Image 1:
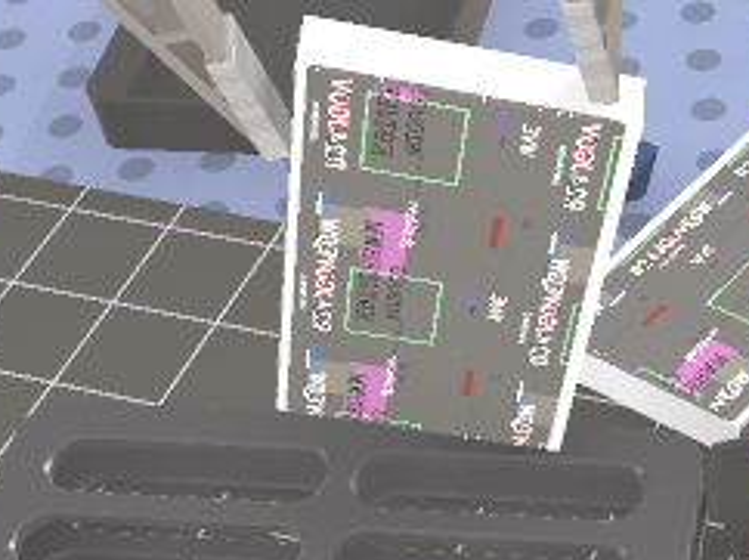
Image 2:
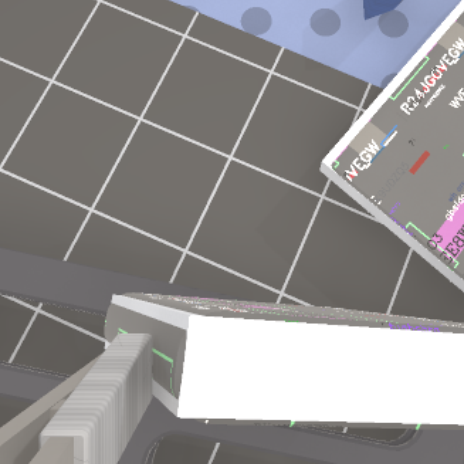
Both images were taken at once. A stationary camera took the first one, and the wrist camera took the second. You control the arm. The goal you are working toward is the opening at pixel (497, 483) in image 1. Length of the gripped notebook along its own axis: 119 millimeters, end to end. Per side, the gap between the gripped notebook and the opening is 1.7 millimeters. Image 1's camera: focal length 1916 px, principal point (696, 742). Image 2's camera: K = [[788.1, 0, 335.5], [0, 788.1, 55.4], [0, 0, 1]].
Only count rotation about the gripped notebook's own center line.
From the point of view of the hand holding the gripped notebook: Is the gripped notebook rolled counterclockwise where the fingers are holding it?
no

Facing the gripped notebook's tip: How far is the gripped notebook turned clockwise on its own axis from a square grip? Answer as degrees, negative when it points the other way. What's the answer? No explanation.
-5

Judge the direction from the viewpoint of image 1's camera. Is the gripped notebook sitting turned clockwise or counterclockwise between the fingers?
clockwise
